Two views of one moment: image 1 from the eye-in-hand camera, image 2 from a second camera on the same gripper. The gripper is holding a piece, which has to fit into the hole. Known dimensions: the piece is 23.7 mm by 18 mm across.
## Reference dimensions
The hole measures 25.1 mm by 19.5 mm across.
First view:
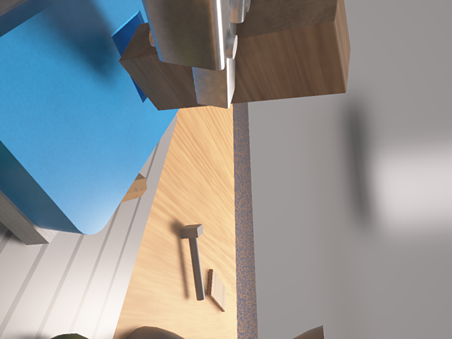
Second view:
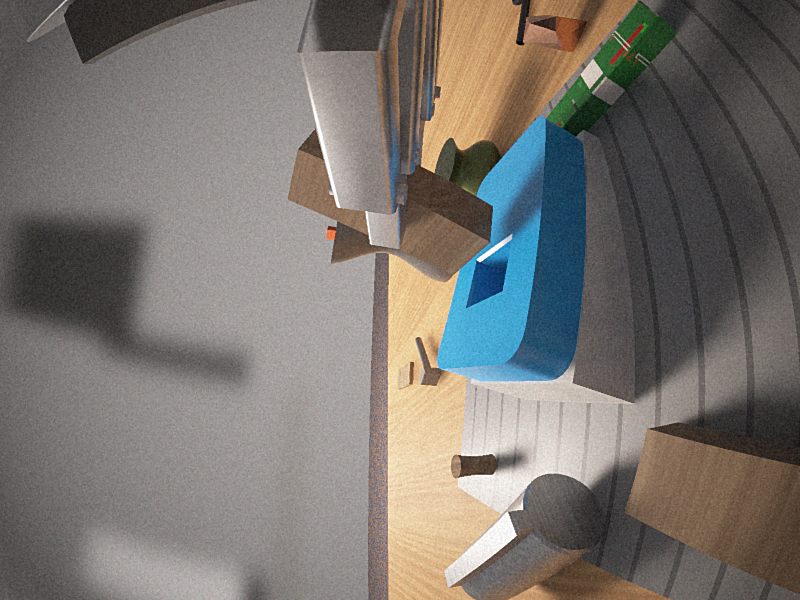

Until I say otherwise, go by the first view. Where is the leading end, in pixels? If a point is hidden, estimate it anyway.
(148, 69)
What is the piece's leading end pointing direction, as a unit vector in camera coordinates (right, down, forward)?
[-0.89, 0.00, 0.45]
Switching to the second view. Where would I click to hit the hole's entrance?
(488, 273)
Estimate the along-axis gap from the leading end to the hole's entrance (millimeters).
8.1 mm
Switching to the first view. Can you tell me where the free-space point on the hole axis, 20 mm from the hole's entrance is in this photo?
(187, 52)
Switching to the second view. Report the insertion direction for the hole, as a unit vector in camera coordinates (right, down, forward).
[0.93, 0.33, 0.16]
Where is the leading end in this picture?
(473, 241)
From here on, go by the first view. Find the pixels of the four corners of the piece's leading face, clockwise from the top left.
(138, 24), (172, 75), (157, 110), (117, 61)
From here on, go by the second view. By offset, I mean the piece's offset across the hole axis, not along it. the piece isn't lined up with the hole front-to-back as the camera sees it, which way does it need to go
forward, toward the camera
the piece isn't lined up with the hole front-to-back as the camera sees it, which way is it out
back, away from the camera
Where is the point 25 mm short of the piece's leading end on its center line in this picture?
(412, 210)
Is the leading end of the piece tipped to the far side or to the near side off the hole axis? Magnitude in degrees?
far side, 3°
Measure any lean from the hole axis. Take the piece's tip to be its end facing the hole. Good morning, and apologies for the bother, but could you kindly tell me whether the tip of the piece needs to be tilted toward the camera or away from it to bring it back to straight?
Toward
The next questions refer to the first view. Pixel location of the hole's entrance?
(141, 57)
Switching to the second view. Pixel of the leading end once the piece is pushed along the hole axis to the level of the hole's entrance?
(492, 250)
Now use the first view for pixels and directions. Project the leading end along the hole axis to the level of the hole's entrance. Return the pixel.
(129, 71)
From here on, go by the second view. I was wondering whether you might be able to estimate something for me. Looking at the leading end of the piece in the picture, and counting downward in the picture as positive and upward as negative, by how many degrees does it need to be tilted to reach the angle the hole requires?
-5°
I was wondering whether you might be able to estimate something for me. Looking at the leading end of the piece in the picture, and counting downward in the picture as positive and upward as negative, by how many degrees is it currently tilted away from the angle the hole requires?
+5°
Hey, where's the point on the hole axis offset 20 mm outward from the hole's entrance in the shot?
(437, 252)
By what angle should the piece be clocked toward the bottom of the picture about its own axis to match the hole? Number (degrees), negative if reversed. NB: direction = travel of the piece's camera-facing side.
13
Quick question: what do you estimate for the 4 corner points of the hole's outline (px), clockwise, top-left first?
(477, 261), (510, 237), (501, 289), (467, 305)
